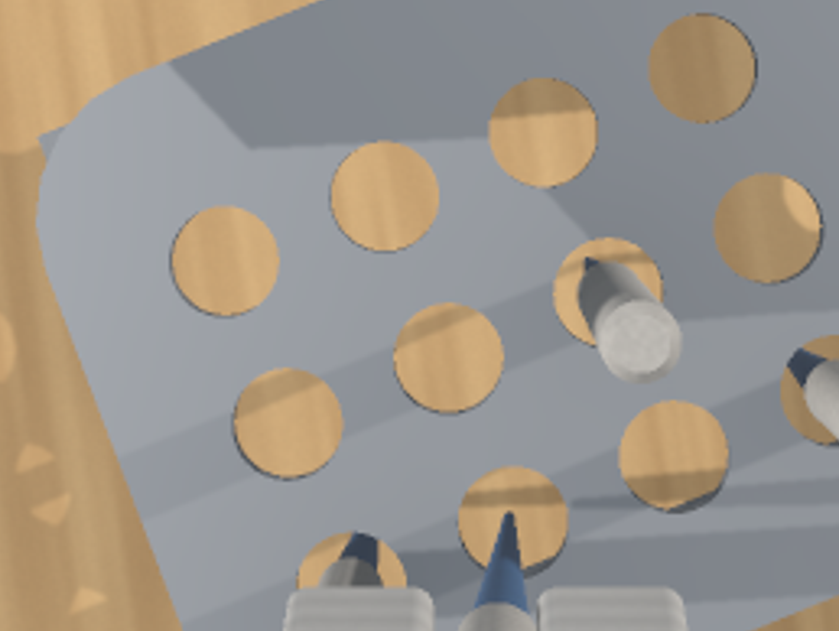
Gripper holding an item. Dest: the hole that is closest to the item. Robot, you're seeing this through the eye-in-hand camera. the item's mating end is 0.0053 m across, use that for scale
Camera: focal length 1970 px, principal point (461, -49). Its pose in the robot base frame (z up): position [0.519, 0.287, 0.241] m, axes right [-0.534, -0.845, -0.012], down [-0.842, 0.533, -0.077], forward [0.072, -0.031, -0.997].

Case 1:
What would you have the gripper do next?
It's lined up and straight, so push it straight in.
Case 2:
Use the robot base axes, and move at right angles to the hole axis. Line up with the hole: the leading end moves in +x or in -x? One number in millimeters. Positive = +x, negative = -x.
-1
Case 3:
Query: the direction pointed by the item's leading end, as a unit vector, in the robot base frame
[0.01, -0.04, -1.00]
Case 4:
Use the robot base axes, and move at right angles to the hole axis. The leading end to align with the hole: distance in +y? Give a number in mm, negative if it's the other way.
0
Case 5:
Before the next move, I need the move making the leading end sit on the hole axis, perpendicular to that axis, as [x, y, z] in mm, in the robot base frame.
[-1.4, 0.4, 0.0]
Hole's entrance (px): (513, 523)
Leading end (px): (509, 516)
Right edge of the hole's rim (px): (569, 523)
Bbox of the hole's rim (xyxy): [457, 466, 569, 579]
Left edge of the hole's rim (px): (457, 522)
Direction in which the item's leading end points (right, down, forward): [0.04, 0.05, 1.00]
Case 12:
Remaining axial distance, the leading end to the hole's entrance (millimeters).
Unclear when looking along the axis: probably 0 to 9 mm. A look from the side would help.
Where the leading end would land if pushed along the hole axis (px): (508, 508)
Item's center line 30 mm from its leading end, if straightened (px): (513, 593)
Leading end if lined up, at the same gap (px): (513, 531)
